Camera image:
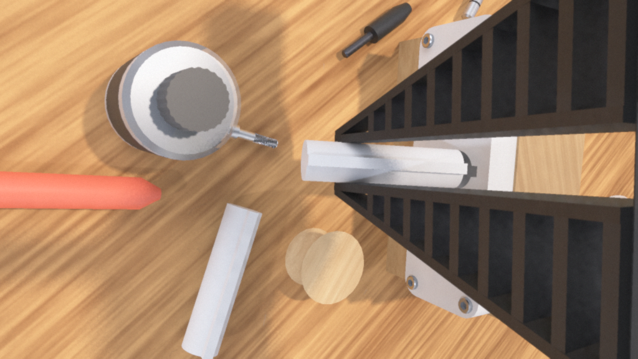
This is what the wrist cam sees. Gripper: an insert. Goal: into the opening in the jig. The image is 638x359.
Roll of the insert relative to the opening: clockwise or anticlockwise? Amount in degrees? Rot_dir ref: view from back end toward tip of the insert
anticlockwise, 4 deg
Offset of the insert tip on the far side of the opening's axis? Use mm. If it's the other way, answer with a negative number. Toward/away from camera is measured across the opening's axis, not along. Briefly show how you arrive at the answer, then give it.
Tip at (454, 168), opening at (456, 169)
Gap along the axis ≈ 2.7 mm
Pushed straight in, it lands at (459, 168)
Its miss has a component of 3.2 px nearer to the camera
Scale that way ≈ 1.97 px/mm
Offset = 3.2 / 1.97 = 1.6 mm
Answer: -1.6
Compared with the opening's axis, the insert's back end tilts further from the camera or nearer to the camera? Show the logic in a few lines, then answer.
If it were straight, the insert would be seen about 43° from end-on
It's seen about 63° from end-on
Its back end leans 63 - 43 = 20° further from the camera, so its tip points nearer to the camera
Answer: further
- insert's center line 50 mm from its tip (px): (327, 161)
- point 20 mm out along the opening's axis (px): (418, 169)
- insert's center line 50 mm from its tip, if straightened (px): (347, 168)
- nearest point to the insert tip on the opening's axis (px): (451, 169)
